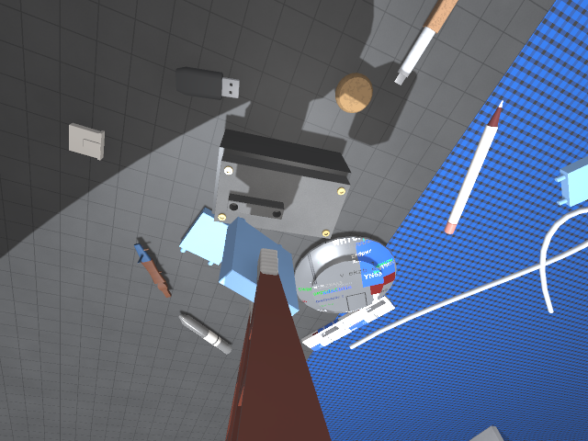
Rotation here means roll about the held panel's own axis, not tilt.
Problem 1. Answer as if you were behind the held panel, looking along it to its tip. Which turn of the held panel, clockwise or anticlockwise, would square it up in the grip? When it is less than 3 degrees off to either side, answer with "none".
anticlockwise
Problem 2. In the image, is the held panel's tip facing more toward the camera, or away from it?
away
